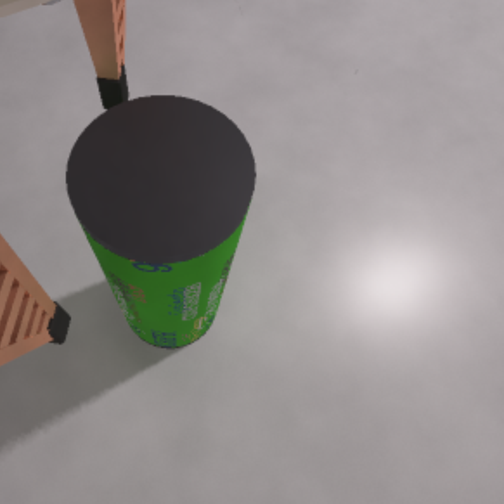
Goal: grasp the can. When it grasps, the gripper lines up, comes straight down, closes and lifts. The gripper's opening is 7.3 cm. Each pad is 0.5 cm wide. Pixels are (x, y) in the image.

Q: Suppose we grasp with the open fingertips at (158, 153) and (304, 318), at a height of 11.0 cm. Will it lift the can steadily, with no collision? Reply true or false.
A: false
